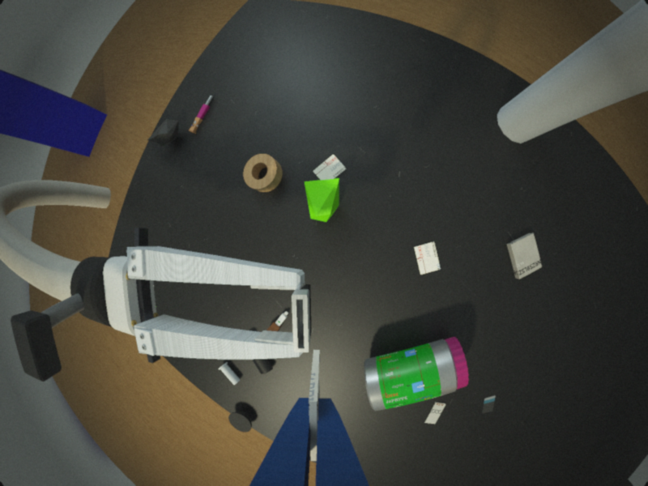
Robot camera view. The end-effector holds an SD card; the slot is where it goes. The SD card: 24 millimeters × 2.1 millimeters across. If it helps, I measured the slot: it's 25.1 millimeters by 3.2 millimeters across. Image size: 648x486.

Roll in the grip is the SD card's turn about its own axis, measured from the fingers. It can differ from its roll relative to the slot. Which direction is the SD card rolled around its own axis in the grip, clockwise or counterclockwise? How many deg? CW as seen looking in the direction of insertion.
0°
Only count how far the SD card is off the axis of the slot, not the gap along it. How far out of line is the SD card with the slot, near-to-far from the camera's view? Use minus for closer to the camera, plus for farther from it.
+10.1 mm
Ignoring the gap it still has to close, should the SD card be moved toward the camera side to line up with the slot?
Yes
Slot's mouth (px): [300, 324]
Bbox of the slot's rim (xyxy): [296, 299, 304, 348]
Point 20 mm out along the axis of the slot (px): [295, 340]
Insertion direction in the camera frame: [0.00, 0.00, 1.00]
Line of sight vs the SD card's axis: 31°
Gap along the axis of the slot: 29.5 mm
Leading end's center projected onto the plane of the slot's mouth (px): [318, 346]
